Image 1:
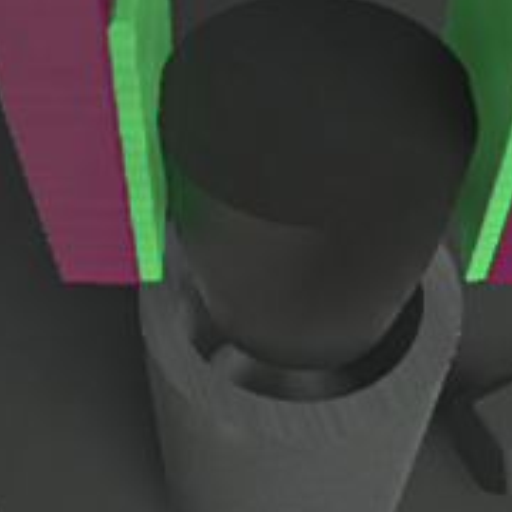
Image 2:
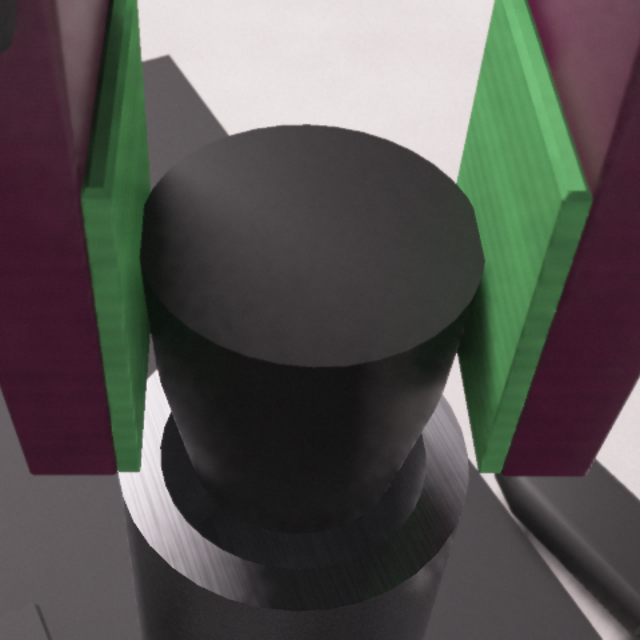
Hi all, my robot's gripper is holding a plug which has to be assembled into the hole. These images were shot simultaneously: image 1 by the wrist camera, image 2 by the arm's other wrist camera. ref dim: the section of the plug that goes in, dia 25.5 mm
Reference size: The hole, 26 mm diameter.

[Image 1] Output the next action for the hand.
It's lined up and straight, so slide it straight in.
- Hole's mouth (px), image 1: [301, 292]
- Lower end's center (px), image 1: [301, 286]
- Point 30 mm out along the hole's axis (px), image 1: [319, 90]
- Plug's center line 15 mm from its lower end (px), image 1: [309, 196]
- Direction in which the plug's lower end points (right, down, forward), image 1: [-0.01, 0.67, 0.75]
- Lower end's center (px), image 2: [294, 442]
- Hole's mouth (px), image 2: [293, 449]
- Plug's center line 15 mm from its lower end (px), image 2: [302, 341]
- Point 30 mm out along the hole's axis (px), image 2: [310, 225]
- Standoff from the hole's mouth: 1 mm
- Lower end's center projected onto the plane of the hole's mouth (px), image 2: [293, 449]
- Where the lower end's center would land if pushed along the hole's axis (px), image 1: [301, 292]
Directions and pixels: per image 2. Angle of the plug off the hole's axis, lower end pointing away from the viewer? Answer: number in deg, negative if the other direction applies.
0
